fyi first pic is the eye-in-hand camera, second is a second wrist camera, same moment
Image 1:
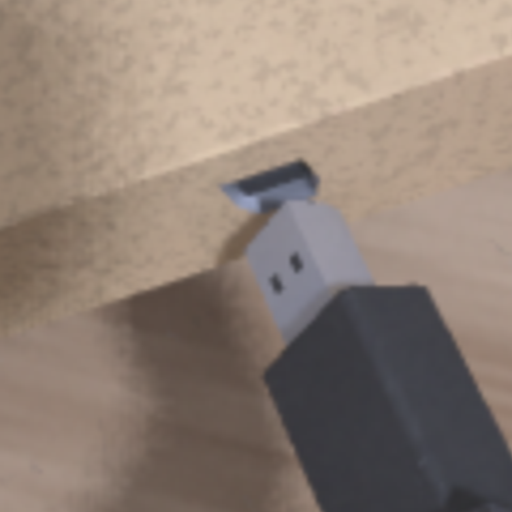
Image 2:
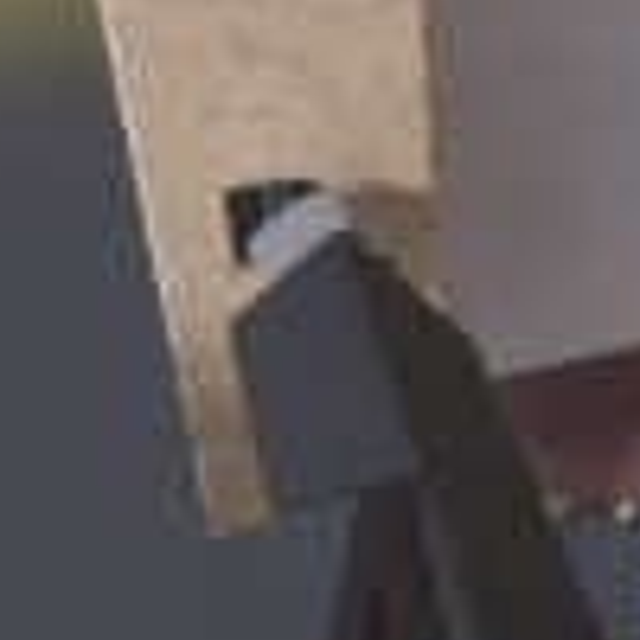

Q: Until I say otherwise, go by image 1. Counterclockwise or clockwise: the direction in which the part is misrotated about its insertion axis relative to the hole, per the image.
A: counterclockwise
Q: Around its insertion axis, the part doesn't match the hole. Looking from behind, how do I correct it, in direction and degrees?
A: Clockwise by 35°
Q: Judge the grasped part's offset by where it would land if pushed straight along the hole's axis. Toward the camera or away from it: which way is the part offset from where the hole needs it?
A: Away
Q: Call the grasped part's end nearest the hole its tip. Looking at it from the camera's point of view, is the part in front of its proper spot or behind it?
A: behind
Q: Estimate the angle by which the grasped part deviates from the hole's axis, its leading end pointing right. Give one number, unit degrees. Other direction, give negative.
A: -11
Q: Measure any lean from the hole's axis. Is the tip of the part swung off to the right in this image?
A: No.
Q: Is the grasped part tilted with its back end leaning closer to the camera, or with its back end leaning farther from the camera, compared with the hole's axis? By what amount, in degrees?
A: closer, 2°
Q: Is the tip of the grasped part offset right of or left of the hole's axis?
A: right
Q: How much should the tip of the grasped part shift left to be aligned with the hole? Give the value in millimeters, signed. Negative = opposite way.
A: 1
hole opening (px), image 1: (275, 189)
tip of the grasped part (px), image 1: (294, 225)
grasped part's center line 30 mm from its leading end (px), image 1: (424, 500)
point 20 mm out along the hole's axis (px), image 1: (317, 382)
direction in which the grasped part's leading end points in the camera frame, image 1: [-0.45, -0.81, 0.38]
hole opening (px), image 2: (280, 221)
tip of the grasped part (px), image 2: (321, 238)
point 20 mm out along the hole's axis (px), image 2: (331, 425)
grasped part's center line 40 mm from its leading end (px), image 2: (452, 630)
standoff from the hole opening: 3 mm
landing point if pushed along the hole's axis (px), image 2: (313, 211)
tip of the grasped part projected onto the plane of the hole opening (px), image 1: (288, 198)
